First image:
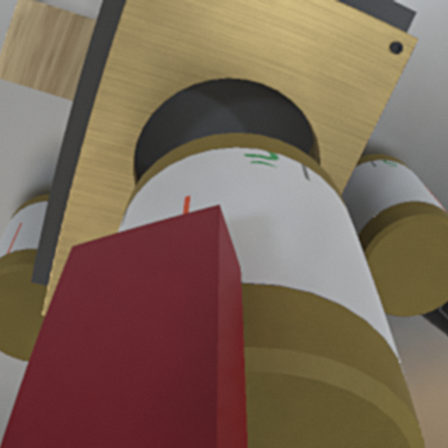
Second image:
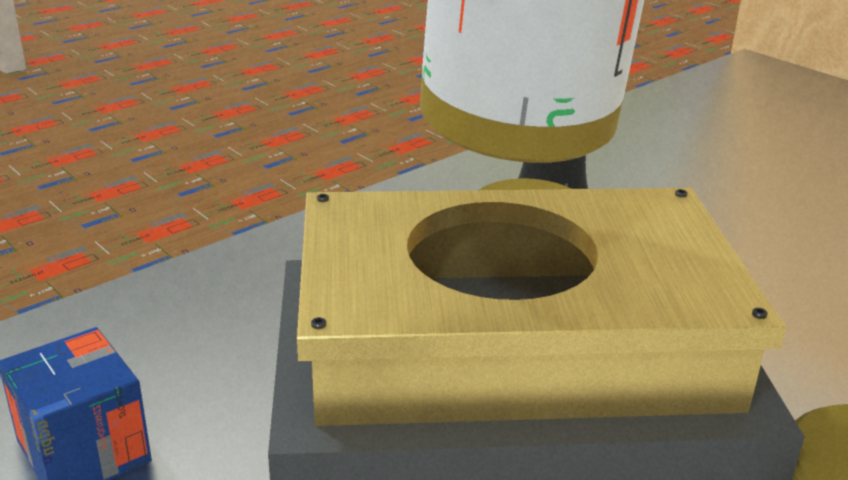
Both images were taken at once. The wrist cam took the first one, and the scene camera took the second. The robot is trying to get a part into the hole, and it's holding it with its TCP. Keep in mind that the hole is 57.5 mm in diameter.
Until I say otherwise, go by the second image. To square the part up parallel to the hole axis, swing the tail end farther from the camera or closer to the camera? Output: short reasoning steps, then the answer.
Leading end at (517, 117)
30 mm back along its center line: (532, 14)
If it were straight, that would be at (525, 11)
The difference has a component of 1.8 px closer to the camera
At about 1.14 px/mm, that's 1.8 / 1.14 = 1.6 mm
Its tail end leans asin(1.6 / 30) = 3° that way, so its leading end points farther from the camera
Final answer: Farther
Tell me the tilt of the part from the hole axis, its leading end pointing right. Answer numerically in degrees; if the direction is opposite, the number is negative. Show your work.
Leading end at (517, 117)
30 mm back along its center line: (532, 14)
If it were straight, that would be at (525, 11)
The difference has a component of 6.9 px right
At about 3.83 px/mm, that's 6.9 / 3.83 = 1.8 mm
Its tail end leans asin(1.8 / 30) = 3° that way, so its leading end points left
Final answer: -3
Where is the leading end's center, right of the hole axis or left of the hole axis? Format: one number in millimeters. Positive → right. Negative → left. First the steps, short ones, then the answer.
Leading end at (517, 117), hole at (502, 246)
Gap along the axis ≈ 42.5 mm
Pushed straight in, it lands at (506, 248)
Its miss has a component of 4.8 px right
Scale that way ≈ 3.33 px/mm
Offset = 4.8 / 3.33 = 1.4 mm
Final answer: 1.4
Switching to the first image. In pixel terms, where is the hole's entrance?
(227, 168)
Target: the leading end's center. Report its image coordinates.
(235, 235)
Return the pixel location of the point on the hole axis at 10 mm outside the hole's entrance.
(230, 181)
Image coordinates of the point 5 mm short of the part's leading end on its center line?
(236, 246)
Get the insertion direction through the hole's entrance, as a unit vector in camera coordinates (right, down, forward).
[-0.08, -0.67, 0.74]
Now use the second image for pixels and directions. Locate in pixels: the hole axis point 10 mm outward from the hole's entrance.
(504, 217)
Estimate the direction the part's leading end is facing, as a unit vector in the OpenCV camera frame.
[-0.08, 0.83, 0.55]
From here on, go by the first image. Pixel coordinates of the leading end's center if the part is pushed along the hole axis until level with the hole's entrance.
(222, 171)
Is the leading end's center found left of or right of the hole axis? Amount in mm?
1.6 mm left
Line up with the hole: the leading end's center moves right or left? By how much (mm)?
1.6 mm right
